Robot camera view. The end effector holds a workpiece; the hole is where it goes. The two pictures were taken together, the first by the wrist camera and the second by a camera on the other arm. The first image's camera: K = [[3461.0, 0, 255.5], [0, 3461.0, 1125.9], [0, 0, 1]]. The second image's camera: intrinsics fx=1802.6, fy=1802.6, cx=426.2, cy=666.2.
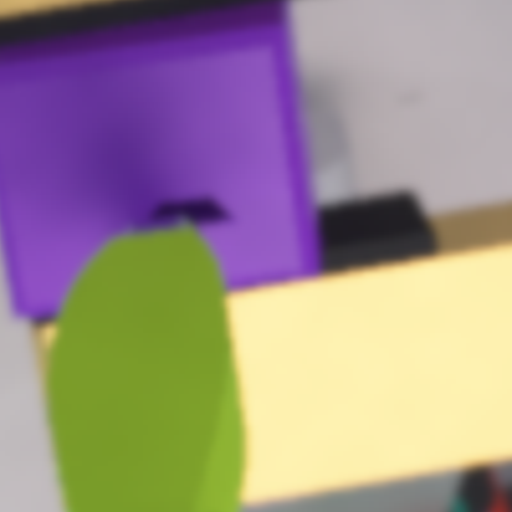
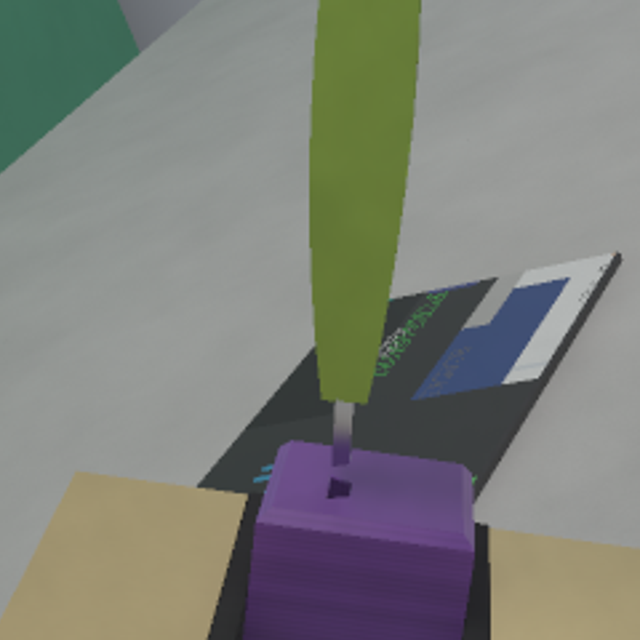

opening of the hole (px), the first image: (186,213)
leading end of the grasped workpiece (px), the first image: (158,228)
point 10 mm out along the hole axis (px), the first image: (181,266)
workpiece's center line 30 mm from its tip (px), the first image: (147,438)
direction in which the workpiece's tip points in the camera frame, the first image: [0.00, -0.57, 0.82]
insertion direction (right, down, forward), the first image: [0.01, -0.52, 0.85]
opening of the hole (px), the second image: (339,488)
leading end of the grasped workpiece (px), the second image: (341,458)
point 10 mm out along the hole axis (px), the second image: (356,349)
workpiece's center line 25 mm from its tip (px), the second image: (365,93)
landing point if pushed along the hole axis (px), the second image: (338,481)
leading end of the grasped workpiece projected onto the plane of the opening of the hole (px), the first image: (159,219)
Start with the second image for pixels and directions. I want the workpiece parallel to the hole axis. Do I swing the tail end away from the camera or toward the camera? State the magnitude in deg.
0°
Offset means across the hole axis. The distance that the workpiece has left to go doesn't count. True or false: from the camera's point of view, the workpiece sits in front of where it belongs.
False
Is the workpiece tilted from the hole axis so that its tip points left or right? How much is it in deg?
right, 3°
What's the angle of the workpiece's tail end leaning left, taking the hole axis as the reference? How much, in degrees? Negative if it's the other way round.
3
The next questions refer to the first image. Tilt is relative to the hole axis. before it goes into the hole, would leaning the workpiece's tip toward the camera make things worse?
yes
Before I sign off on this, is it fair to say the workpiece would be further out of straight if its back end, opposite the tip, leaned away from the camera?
Yes
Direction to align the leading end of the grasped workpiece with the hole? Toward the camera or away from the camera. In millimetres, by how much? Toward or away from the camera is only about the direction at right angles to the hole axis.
toward, 0.5 mm
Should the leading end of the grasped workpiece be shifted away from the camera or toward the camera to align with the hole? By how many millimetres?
toward, 0.5 mm
